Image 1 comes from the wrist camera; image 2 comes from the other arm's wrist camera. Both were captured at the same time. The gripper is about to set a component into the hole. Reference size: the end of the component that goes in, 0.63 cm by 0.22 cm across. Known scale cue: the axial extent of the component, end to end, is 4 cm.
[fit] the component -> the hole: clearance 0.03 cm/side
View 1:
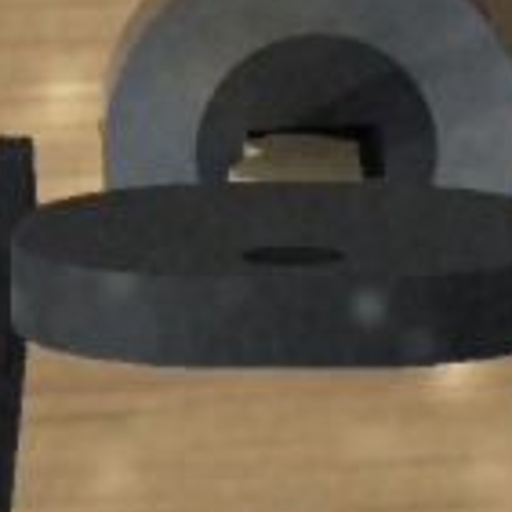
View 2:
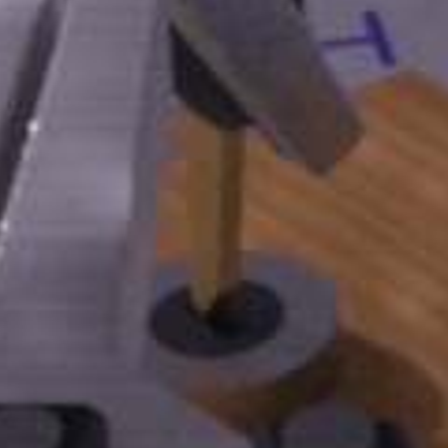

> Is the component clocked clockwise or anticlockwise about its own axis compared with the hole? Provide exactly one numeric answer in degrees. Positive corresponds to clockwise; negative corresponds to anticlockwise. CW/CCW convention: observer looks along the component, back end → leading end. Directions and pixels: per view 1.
+2

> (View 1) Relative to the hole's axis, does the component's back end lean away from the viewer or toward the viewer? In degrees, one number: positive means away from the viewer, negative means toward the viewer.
-10

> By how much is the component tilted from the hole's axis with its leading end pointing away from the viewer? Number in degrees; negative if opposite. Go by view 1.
+10

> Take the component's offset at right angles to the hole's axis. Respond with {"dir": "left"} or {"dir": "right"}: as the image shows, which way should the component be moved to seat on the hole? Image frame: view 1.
{"dir": "right"}

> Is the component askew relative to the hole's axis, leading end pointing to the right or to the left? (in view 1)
right

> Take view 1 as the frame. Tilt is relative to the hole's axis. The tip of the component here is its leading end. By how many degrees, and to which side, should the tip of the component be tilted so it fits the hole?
2° to the left

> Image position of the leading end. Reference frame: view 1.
(292, 156)

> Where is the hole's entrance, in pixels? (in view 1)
(316, 153)

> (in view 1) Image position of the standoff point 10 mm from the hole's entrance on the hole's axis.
(332, 219)

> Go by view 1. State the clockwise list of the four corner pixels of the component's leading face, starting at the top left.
(274, 134), (311, 134), (311, 179), (274, 179)

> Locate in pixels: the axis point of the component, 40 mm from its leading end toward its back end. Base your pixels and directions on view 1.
(292, 320)

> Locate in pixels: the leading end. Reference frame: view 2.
(209, 306)

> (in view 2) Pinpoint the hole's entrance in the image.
(217, 316)

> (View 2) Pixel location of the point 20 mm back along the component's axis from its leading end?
(217, 96)

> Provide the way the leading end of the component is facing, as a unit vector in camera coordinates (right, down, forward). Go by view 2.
[-0.06, 0.96, 0.28]

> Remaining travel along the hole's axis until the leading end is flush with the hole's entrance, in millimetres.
0.4 mm

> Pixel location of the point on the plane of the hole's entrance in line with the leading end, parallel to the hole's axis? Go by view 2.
(210, 310)

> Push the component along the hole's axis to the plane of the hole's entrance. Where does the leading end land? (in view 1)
(292, 154)

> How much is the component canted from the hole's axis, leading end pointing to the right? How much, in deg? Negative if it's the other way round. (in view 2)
-7
